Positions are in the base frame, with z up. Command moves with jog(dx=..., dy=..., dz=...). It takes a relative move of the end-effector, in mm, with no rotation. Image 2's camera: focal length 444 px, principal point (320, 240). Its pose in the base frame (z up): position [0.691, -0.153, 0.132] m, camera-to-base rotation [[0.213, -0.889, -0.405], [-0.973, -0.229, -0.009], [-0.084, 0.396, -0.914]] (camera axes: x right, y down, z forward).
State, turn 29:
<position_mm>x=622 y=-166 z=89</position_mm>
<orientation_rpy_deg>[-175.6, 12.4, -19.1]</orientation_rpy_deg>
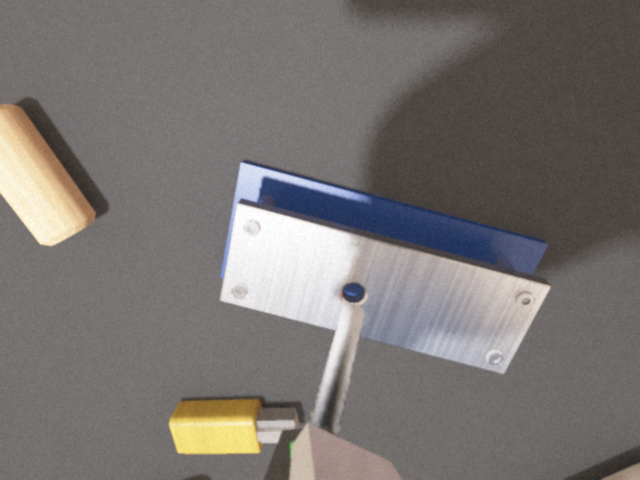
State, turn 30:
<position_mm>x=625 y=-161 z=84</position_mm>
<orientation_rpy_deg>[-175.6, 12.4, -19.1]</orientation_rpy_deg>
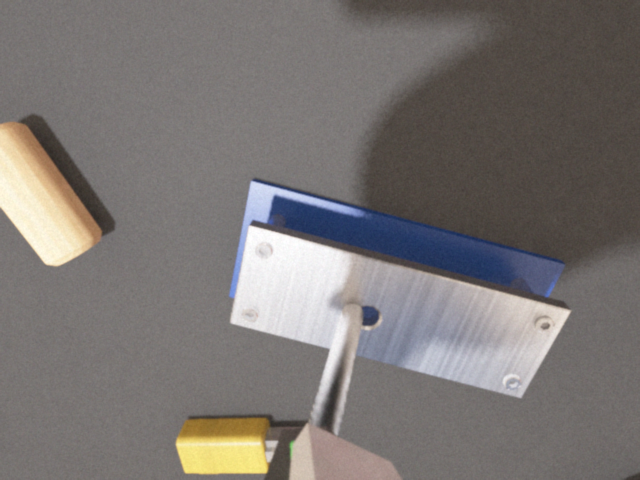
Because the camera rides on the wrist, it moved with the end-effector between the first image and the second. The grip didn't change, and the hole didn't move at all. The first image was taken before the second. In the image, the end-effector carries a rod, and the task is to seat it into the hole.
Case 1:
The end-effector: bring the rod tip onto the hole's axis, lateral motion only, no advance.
jog(dx=-1, dy=-4, dz=0)
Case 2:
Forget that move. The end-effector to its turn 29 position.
jog(dx=-3, dy=-5, dz=5)
